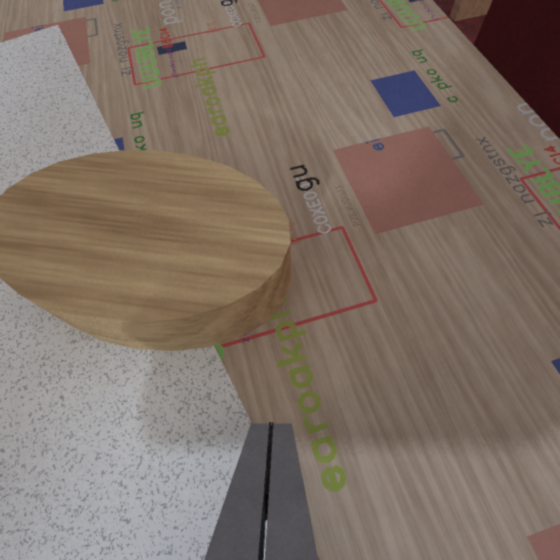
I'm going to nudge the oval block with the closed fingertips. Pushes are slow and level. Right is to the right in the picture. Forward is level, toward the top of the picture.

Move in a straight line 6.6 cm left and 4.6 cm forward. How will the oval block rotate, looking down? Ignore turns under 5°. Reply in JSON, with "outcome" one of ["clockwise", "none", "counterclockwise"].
{"outcome": "clockwise"}
